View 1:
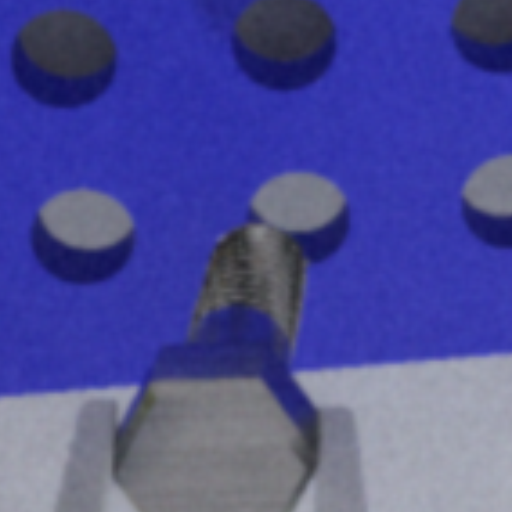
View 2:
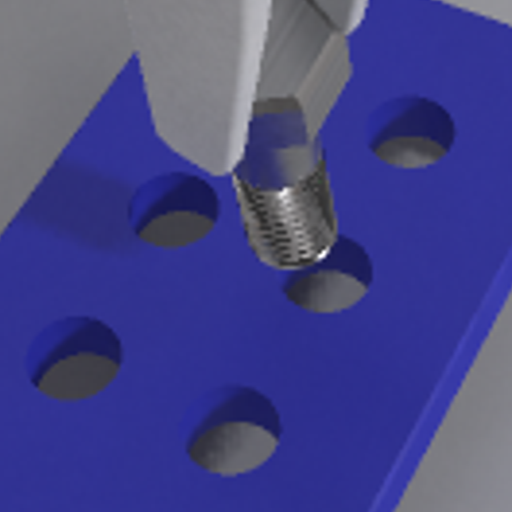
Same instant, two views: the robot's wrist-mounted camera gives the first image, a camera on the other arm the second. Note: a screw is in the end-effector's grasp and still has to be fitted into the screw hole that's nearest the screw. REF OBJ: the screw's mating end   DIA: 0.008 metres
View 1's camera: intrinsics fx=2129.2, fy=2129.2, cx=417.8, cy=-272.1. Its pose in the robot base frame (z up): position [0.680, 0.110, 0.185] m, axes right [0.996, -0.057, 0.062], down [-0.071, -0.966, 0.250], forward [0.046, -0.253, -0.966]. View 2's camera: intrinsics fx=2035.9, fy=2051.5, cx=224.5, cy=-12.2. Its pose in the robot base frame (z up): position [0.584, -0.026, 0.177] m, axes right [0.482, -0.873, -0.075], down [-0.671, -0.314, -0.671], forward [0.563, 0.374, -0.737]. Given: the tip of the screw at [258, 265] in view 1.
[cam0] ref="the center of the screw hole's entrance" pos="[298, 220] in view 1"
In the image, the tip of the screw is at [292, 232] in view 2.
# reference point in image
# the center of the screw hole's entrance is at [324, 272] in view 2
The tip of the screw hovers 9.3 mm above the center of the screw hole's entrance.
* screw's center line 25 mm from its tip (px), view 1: [217, 445]
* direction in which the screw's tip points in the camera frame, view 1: [0.04, -0.24, 0.97]
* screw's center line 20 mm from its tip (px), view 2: [263, 101]
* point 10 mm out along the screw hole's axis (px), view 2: [320, 205]
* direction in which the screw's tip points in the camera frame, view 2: [0.14, 0.61, 0.78]
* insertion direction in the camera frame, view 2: [0.07, 0.67, 0.74]
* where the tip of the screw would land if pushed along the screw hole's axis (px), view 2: [297, 293]
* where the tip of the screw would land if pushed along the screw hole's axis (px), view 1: [259, 210]
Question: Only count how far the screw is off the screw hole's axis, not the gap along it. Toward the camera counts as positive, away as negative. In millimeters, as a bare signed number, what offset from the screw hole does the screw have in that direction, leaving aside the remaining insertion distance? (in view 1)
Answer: 0.9
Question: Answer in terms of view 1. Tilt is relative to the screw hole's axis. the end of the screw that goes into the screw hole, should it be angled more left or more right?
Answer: left
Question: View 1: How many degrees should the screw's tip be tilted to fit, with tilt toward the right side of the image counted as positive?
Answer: -6°
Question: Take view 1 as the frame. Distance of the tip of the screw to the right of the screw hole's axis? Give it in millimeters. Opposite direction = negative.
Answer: -3.2
